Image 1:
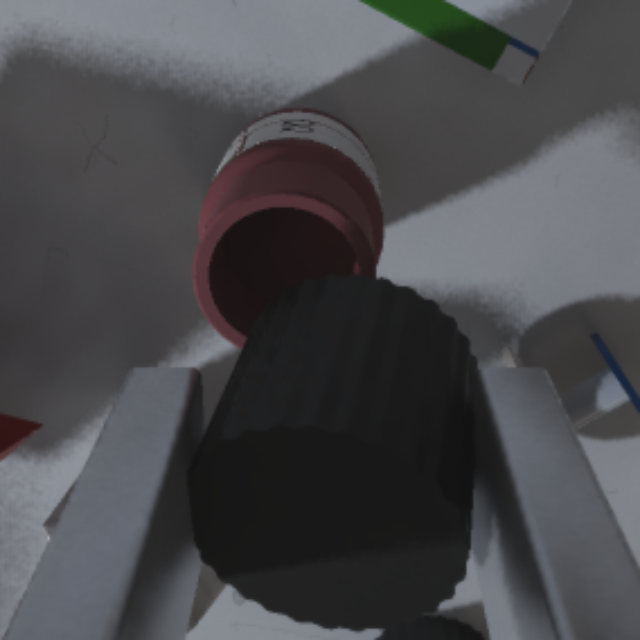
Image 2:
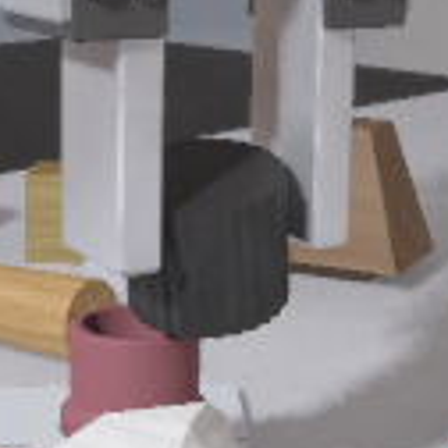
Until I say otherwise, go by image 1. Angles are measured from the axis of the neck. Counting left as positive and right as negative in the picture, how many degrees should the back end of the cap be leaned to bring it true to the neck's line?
-10°
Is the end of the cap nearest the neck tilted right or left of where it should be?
right
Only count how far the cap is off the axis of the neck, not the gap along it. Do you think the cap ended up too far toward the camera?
No
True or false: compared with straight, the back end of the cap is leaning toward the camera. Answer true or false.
false
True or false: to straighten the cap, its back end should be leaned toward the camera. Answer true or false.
true
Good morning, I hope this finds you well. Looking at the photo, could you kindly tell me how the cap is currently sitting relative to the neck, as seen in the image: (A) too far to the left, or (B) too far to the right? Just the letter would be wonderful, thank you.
B
